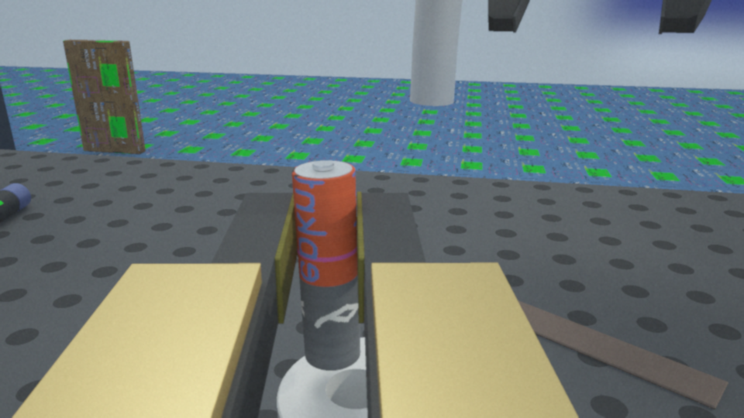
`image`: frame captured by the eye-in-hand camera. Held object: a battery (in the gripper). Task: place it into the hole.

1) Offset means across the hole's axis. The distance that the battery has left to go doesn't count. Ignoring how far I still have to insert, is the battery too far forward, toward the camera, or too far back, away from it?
It's too far back.

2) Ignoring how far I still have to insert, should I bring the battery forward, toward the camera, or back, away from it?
I should bring it forward.

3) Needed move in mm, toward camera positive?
3.9 mm

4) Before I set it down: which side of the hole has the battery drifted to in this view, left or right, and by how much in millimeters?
Left, 5.9 millimeters

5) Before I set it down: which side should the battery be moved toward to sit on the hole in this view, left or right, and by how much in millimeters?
Right, 5.9 millimeters

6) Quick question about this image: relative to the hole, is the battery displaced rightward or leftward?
It's displaced leftward.
